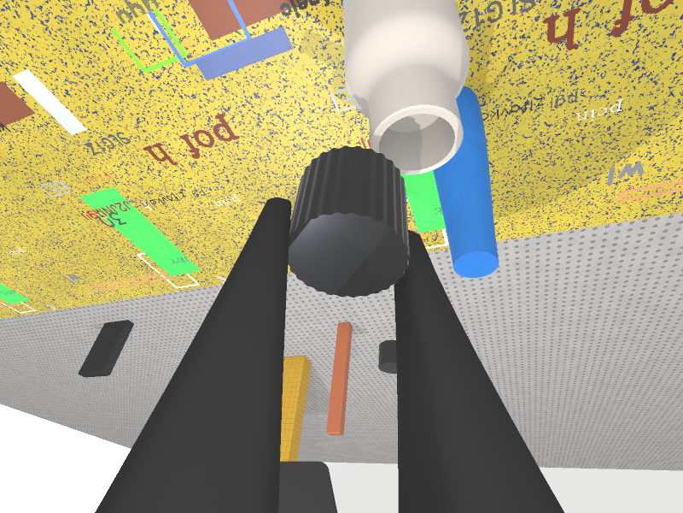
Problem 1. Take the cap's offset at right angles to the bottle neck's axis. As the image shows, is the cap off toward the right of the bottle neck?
No

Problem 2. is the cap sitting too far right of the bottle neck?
no

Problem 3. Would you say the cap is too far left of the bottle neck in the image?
Yes

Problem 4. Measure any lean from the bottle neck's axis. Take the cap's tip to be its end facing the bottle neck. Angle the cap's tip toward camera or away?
toward

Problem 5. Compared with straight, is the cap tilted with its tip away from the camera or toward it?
It's tilted with its tip away from the camera.

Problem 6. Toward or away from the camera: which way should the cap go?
Toward the camera

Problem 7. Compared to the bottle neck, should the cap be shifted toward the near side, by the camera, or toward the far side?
Toward the near side, 6 mm.

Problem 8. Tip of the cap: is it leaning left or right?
Right.
